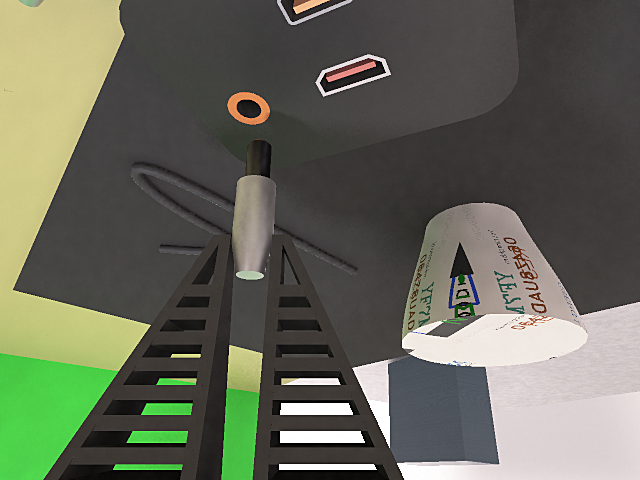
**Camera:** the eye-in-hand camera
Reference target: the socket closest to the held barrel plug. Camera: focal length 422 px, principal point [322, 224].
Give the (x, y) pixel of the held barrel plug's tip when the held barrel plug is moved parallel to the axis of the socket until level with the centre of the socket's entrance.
[265, 113]

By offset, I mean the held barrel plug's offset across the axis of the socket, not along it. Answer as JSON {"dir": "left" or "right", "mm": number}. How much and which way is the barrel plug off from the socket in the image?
{"dir": "right", "mm": 4.1}

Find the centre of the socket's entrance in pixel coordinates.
[248, 108]

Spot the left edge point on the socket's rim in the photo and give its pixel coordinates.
[236, 105]

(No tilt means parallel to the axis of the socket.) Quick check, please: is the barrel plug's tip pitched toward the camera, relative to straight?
Yes

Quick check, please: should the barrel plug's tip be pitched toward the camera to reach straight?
No

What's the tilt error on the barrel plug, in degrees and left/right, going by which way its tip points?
5° left

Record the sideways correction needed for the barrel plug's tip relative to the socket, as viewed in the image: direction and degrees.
Right, 5°

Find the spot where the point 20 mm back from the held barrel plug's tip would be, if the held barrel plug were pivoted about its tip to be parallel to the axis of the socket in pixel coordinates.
[246, 216]

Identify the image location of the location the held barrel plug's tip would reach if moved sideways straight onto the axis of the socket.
[242, 139]

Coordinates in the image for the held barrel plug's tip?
[259, 144]

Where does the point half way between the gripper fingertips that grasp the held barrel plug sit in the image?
[253, 238]

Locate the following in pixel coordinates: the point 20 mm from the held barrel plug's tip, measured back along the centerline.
[253, 222]

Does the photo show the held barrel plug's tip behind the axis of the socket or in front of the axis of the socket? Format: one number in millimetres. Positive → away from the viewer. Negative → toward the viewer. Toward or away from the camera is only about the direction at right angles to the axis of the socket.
0.1

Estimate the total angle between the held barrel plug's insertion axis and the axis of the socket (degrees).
8
